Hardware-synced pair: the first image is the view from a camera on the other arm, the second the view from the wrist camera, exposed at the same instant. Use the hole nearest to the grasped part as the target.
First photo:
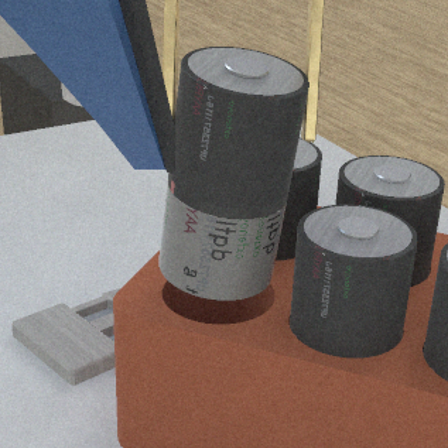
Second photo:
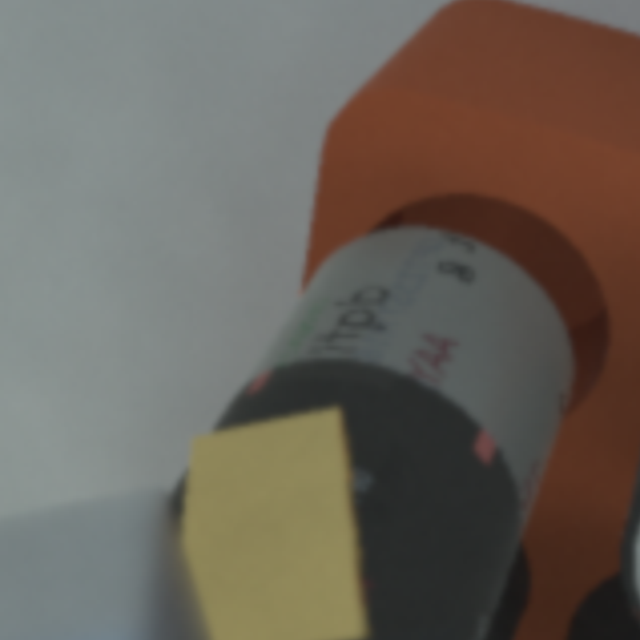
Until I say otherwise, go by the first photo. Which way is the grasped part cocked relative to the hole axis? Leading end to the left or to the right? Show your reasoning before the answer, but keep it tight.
Leading end at (216, 268)
50 mm back along its center line: (240, 110)
If it were straight, that would be at (221, 104)
The difference has a component of 19.0 px to the right
At about 3.84 px/mm, that's 19.0 / 3.84 = 4.9 mm
Its rear end leans asin(4.9 / 50) = 6° that way, so its leading end points to the left
Answer: left
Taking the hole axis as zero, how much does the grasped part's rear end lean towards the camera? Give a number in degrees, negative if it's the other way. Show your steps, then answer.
If it were straight, the grasped part would be seen about 60° from end-on
It's seen about 57° from end-on
Its rear end leans 60 - 57 = 3° nearer to the camera, so its leading end points further from the camera
Answer: 3
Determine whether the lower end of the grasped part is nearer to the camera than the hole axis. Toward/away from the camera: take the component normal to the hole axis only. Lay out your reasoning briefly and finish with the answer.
The first photo: leading end at (216, 268), hole at (218, 293)
The second photo: leading end at (435, 351), hole at (473, 322)
Let g be the gap along the axis, d the offset away from the first photo's camera, and s the offset to the right in the first photo
s ≈ -1.1 mm
In the first photo it looks 7.2 mm out along the axis: 0.85 g + 0.53 d = 7.2
In the second photo it looks -2.5 mm across the axis (right is positive): 0.84 d + 0.54 s = -2.5
Solving: g = 9.9 mm, d = -2.3 mm
Answer: yes
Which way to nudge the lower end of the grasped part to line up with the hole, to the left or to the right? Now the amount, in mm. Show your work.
Leading end at (216, 268), hole at (218, 293)
Gap along the axis ≈ 10.0 mm
Pushed straight in, it lands at (215, 297)
Its miss has a component of 3.8 px to the left
Scale that way ≈ 3.39 px/mm
Offset = 3.8 / 3.39 = 1.1 mm
Answer: right, 1.1 mm
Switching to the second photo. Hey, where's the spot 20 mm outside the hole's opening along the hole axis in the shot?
(435, 400)
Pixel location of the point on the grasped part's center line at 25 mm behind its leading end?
(369, 483)
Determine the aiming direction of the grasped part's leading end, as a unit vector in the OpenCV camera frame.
[0.41, -0.68, 0.61]
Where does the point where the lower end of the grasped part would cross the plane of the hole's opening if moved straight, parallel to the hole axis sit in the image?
(453, 314)
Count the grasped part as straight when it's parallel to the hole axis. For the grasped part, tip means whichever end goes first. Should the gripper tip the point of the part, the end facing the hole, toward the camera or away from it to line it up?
Away from it
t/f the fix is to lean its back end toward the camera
true
